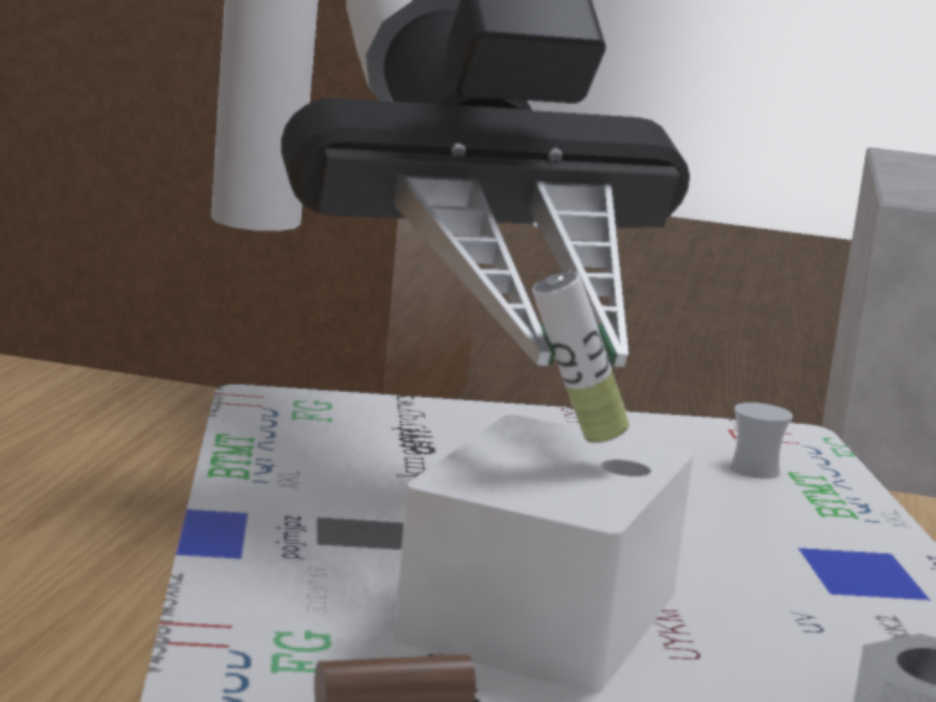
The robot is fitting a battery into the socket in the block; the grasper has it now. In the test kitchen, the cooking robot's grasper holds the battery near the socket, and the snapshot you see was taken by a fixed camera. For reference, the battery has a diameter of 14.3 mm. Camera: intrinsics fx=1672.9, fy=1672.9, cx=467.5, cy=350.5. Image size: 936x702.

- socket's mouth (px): (625, 467)
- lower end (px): (607, 431)
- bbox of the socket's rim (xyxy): [600, 459, 651, 476]
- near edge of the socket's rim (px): (625, 476)
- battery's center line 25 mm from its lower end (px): (581, 358)
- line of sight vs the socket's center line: 72 degrees
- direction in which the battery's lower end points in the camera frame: [0.33, 0.88, 0.35]
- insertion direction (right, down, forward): [-0.10, 0.96, 0.26]

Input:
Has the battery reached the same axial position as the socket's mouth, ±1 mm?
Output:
no
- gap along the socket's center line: 11.3 mm
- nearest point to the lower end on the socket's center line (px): (630, 432)
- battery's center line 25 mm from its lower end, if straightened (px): (617, 351)

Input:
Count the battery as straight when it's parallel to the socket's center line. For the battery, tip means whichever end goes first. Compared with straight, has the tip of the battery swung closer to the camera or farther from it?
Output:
farther

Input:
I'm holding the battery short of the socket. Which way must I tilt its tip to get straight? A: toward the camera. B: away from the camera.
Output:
A

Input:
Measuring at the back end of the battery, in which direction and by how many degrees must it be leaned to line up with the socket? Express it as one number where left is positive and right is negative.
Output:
-23°

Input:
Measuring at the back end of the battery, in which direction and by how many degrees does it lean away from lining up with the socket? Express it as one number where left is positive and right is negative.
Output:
+23°
